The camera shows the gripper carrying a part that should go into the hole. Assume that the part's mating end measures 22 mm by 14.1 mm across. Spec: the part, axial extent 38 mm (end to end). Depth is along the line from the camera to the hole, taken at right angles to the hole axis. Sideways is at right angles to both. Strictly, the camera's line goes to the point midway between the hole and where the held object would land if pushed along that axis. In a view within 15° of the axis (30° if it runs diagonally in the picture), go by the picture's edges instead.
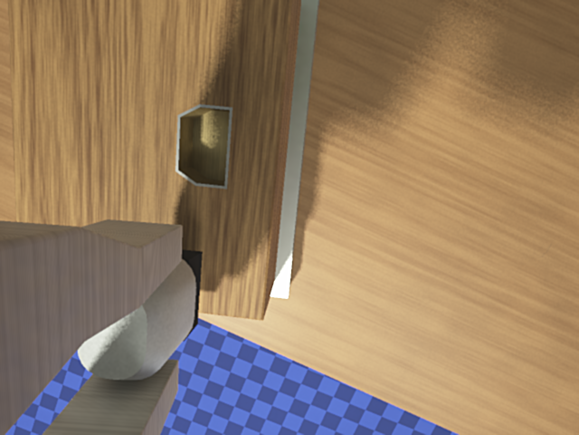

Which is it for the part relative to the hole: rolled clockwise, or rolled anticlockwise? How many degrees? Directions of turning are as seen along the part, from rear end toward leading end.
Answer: 1.2 degrees anticlockwise
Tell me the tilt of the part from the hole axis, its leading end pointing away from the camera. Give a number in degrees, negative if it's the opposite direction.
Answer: 3.3
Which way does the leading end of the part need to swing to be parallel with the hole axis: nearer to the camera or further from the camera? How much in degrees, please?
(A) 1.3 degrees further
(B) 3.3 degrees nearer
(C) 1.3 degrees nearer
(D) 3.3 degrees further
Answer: B
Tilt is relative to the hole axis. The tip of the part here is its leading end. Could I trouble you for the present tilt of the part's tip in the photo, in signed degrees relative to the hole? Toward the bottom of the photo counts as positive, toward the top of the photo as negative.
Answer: +4.8°
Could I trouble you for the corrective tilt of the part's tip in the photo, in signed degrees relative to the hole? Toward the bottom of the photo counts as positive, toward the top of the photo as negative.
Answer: -4.8°
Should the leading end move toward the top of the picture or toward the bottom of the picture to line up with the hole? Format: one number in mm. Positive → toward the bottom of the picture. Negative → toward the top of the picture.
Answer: -31.1
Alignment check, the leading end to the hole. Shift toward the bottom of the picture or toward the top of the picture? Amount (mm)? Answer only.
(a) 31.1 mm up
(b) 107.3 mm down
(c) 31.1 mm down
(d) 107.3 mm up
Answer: a
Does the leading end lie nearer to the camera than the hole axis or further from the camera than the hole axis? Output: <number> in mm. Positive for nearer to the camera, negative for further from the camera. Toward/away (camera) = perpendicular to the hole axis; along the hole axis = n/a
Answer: -26.7
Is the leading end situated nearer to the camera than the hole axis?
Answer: no
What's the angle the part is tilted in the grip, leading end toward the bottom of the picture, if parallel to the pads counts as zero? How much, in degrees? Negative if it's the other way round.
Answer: 5.7
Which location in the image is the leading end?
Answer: (176, 285)
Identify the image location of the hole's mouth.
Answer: (203, 146)
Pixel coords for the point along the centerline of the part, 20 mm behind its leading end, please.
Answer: (148, 307)
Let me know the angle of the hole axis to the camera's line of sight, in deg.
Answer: 16.1
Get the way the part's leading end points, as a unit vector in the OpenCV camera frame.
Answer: [0.06, -0.09, 0.99]
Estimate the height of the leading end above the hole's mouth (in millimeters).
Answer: 9.0
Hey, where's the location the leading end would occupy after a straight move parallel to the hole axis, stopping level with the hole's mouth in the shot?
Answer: (186, 275)
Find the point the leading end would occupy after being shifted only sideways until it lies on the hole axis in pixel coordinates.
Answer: (193, 146)
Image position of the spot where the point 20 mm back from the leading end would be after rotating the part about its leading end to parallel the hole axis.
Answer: (148, 314)
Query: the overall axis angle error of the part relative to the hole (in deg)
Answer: 5.8
